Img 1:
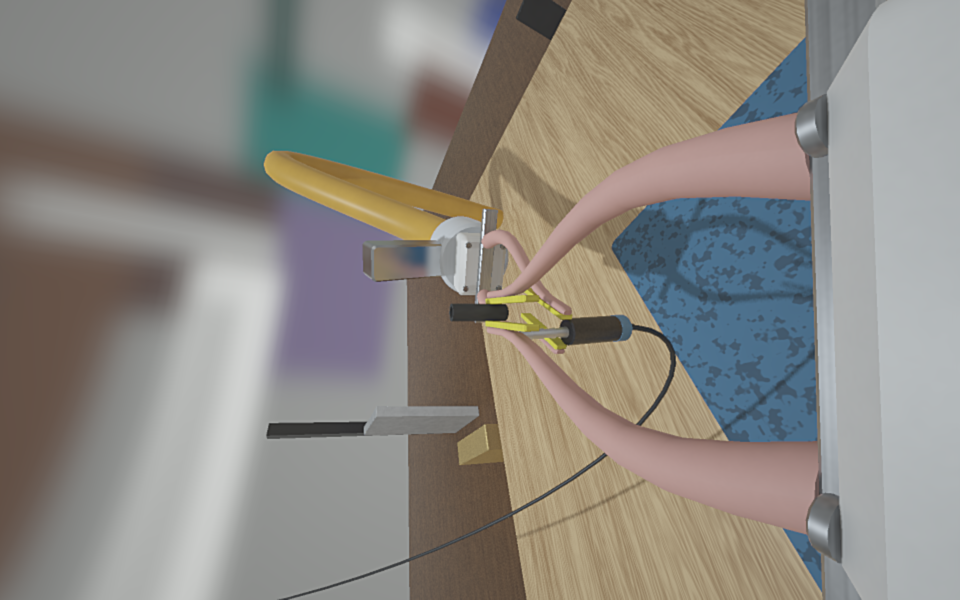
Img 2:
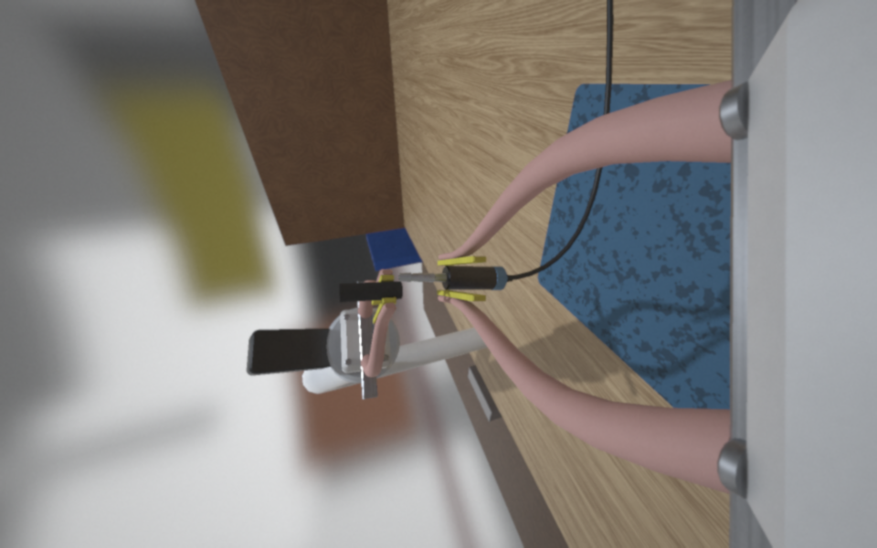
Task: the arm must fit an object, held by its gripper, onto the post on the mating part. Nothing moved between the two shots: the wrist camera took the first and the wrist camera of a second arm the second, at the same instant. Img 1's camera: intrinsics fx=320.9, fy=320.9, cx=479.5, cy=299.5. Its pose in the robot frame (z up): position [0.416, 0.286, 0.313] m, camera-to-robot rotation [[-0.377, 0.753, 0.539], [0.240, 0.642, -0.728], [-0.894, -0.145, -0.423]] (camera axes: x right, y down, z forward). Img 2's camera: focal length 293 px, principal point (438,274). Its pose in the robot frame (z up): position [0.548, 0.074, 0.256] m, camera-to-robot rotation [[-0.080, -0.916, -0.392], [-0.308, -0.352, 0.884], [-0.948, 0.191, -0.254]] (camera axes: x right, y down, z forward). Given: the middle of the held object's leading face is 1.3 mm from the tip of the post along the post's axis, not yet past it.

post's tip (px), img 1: (519,335)
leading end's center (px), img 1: (505,312)
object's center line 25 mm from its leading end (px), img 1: (451,312)
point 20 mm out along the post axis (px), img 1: (473,338)
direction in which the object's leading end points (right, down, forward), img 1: [0.95, 0.01, 0.32]
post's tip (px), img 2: (399,277)
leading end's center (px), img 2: (401,290)
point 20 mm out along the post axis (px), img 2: (355,276)
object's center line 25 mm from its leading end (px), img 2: (339,292)
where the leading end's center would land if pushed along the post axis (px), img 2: (404,290)
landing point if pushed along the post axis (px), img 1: (508,312)
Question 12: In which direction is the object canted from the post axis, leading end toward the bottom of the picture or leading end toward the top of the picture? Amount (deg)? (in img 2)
up, 2°
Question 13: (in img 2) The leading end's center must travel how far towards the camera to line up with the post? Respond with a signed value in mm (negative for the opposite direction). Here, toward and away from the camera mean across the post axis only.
-12.7
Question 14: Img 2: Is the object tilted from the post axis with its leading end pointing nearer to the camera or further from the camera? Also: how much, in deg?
further, 1°
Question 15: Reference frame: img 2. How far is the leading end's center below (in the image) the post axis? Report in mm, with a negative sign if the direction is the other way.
+5.8
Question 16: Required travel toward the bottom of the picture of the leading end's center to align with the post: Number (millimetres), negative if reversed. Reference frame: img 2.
-5.8
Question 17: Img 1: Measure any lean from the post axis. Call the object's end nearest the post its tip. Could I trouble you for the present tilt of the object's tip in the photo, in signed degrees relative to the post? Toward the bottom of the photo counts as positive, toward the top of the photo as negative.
+3°
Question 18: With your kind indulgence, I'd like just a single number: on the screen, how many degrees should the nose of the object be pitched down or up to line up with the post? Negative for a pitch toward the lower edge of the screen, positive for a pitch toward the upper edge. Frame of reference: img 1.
+3°
